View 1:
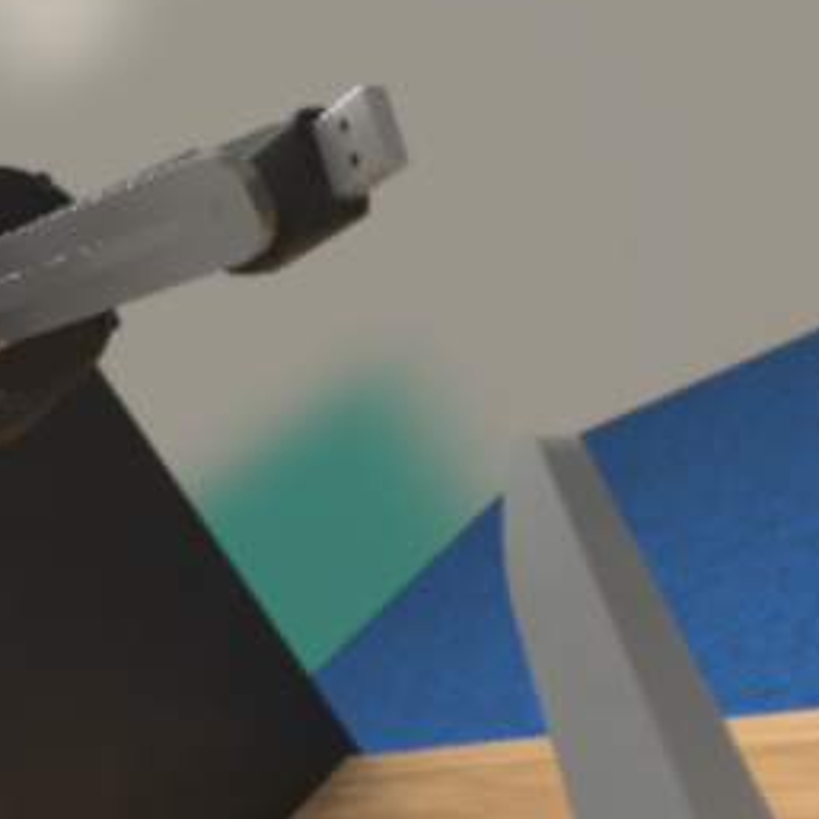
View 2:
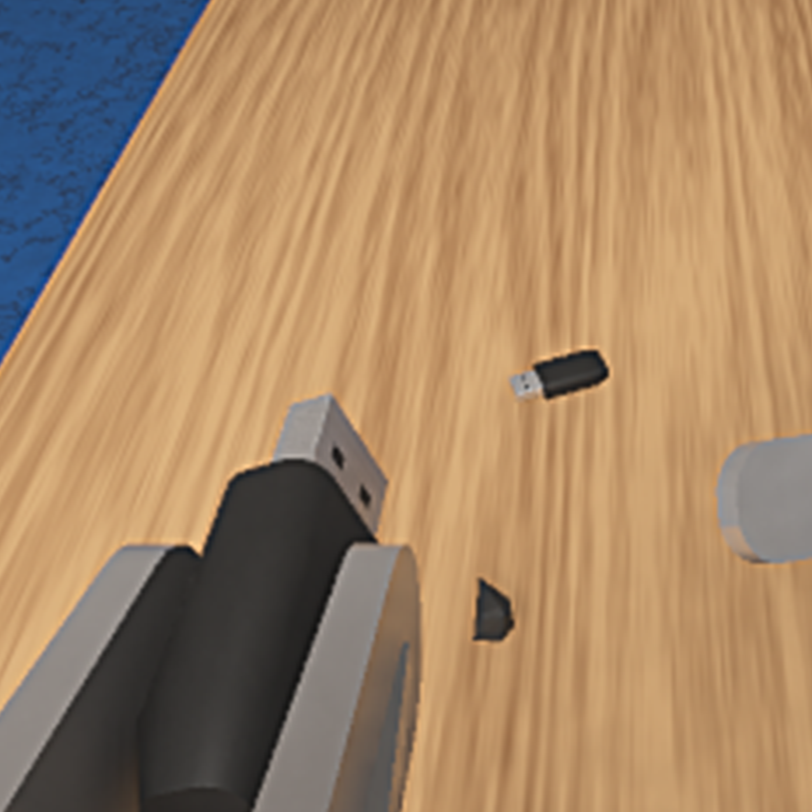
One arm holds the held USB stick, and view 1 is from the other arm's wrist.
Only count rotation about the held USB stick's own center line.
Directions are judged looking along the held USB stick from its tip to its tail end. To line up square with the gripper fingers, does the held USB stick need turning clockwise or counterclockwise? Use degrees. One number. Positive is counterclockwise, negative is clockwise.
20
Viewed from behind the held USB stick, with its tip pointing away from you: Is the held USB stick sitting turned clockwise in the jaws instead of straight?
No
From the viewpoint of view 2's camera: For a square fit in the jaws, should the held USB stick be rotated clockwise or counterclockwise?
Clockwise
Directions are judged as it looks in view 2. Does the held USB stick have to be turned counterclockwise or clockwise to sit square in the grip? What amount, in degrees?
20 degrees clockwise
